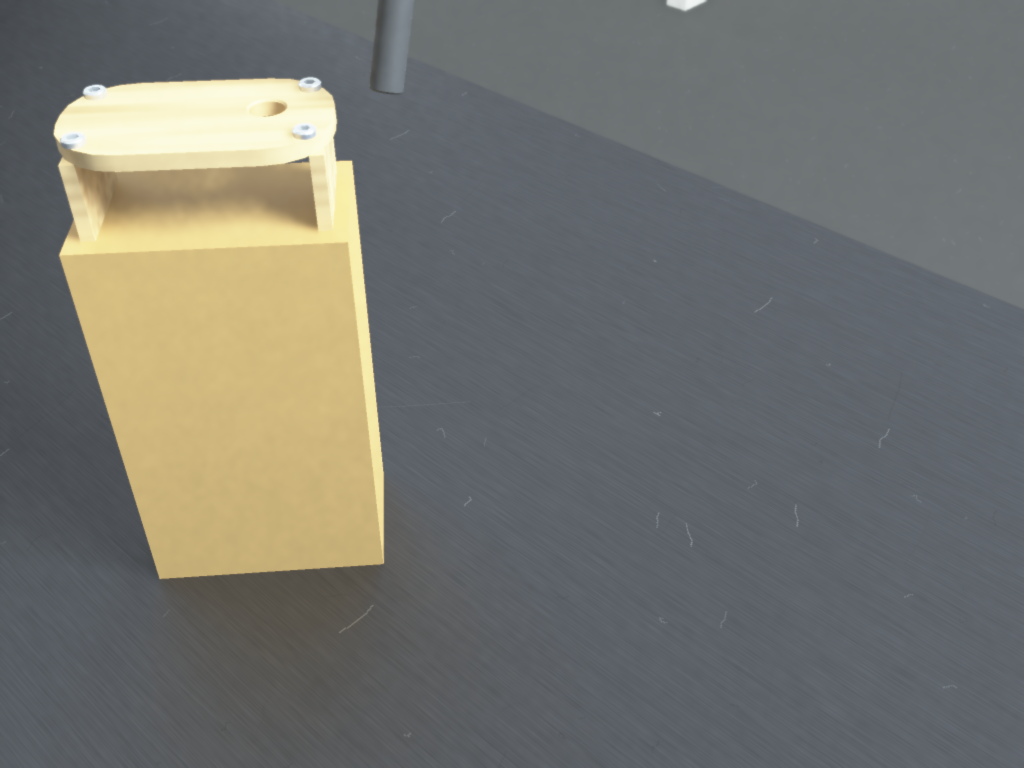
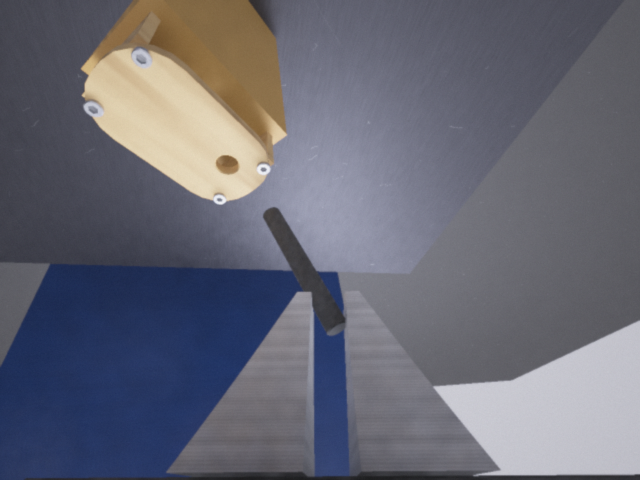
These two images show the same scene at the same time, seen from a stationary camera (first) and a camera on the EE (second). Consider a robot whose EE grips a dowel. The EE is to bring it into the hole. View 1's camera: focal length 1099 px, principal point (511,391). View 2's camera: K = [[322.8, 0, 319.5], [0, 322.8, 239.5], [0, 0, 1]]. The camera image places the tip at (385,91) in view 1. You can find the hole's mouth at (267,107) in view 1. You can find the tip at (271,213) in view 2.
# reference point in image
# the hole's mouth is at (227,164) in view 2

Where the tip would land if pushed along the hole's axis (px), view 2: (270,207)
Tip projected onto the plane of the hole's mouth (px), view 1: (387,107)
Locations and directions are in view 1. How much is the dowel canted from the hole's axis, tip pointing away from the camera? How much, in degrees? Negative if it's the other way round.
-16
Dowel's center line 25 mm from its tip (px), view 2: (297,259)
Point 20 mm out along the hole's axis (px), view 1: (252,12)
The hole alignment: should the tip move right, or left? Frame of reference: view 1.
Left
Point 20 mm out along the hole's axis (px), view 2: (223,206)
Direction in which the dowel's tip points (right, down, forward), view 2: [-0.46, -0.68, 0.57]
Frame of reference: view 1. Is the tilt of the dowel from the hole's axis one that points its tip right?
No
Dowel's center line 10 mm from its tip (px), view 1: (391,41)
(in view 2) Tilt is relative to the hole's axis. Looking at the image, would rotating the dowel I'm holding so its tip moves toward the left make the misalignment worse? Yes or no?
Yes
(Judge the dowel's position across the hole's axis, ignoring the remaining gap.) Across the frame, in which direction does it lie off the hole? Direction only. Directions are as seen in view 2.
right
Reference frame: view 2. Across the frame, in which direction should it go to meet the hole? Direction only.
left
